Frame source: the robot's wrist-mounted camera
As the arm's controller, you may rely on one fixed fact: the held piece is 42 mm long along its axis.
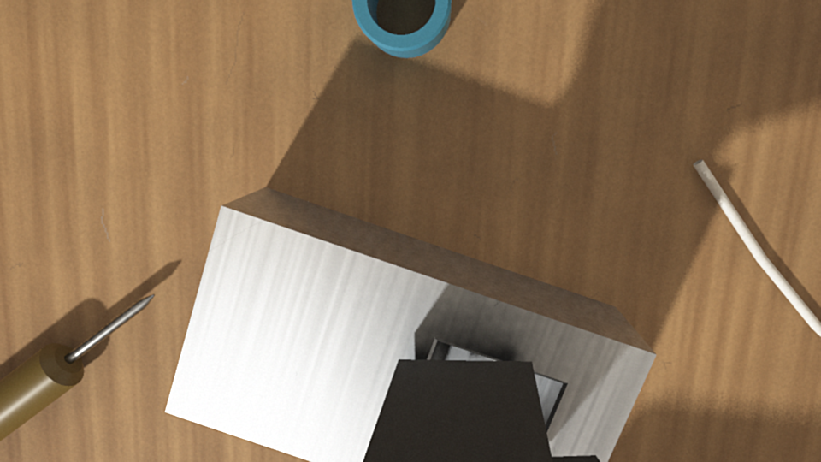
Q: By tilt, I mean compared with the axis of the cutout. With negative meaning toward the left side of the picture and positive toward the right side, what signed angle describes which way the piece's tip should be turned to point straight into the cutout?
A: -3°
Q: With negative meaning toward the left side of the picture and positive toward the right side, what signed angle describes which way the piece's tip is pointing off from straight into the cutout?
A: +3°
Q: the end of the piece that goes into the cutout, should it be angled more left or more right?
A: left
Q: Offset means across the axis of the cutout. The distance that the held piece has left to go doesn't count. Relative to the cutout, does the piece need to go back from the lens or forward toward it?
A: Back from the lens, 2.1 mm.
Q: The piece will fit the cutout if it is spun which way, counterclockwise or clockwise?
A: clockwise
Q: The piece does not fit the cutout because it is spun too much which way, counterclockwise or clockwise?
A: counterclockwise
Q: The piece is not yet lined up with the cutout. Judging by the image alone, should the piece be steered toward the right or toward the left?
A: Toward the right
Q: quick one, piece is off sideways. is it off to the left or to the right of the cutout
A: to the left
